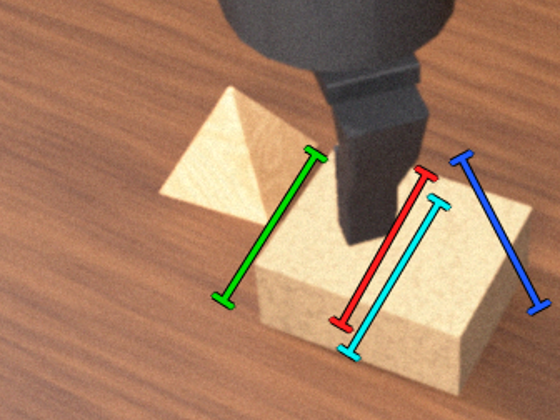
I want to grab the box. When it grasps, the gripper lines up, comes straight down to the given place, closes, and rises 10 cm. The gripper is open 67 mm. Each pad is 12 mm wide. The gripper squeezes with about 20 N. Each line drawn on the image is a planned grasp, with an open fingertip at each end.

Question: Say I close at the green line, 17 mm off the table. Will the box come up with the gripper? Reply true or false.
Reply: false
